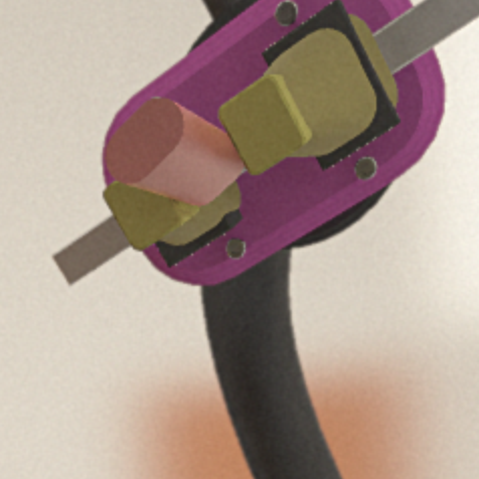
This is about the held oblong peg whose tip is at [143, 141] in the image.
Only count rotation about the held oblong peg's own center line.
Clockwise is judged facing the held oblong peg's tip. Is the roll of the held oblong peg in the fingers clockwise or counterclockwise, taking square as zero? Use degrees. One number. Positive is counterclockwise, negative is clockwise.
10
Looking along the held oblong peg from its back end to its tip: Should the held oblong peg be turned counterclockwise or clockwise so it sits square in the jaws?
counterclockwise
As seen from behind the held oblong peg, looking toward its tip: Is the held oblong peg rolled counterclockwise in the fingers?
no
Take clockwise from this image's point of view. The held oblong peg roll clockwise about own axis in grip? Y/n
no
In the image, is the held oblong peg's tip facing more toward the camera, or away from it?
toward
